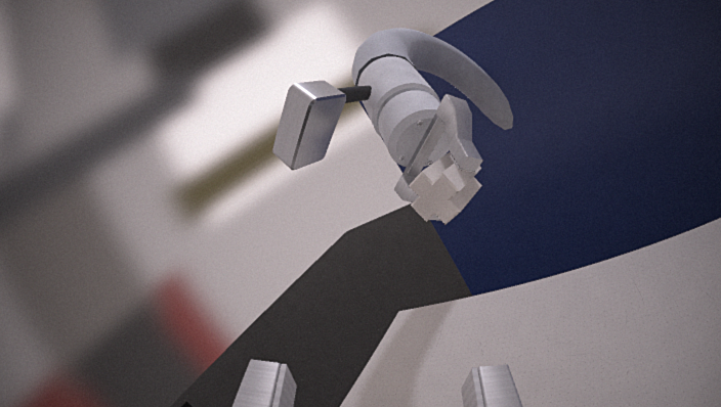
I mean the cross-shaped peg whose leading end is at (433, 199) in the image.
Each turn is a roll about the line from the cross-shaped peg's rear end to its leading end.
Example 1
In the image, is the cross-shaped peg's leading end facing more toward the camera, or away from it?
Toward
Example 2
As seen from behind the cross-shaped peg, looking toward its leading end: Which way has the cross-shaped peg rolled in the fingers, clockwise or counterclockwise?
Counterclockwise
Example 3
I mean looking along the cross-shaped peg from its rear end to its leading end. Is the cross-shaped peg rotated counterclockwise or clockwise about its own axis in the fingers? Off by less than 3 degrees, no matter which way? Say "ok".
Counterclockwise
